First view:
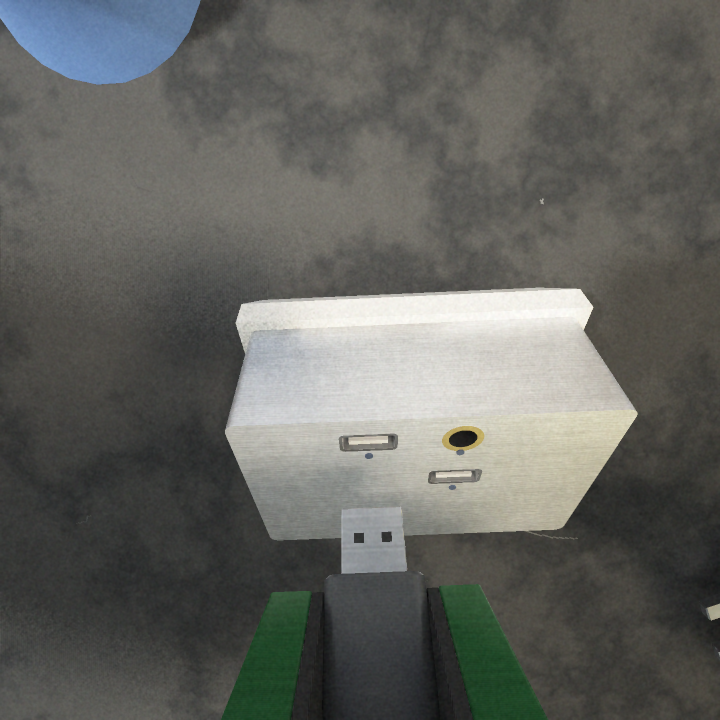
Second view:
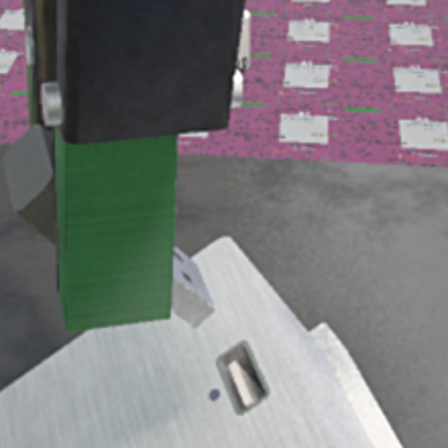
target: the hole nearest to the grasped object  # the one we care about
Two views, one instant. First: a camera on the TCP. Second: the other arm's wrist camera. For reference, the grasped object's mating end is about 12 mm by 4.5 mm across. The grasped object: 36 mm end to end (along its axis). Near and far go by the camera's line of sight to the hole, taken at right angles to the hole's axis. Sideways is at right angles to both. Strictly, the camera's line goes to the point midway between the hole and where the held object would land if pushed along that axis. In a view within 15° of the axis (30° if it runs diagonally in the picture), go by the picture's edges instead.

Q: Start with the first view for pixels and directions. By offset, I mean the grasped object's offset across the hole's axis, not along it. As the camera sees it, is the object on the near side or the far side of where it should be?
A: the near side
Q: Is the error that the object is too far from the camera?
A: No
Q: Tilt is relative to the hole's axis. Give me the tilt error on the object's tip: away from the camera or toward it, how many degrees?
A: Toward the camera, 9°
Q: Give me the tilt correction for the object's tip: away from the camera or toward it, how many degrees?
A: Away from the camera, 9°
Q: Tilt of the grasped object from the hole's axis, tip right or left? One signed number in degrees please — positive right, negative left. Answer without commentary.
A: 0
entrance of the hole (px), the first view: [368, 442]
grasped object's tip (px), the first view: [371, 510]
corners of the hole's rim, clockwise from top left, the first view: [341, 437], [394, 435], [394, 447], [343, 449]
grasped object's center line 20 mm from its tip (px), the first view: [376, 628]
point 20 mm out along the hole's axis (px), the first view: [372, 523]
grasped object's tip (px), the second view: [196, 295]
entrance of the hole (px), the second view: [242, 376]
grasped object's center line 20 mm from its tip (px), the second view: [106, 226]
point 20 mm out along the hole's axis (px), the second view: [175, 302]
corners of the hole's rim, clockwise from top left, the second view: [218, 360], [243, 342], [266, 394], [240, 412]
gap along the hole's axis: 18.8 mm
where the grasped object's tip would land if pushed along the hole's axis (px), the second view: [258, 365]
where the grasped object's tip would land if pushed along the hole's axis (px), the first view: [368, 434]
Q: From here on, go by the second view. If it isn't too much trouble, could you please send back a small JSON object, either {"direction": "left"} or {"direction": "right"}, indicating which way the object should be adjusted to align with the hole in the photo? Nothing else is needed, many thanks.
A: {"direction": "left"}
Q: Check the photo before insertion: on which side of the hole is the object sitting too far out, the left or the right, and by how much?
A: The right, 3.1 mm
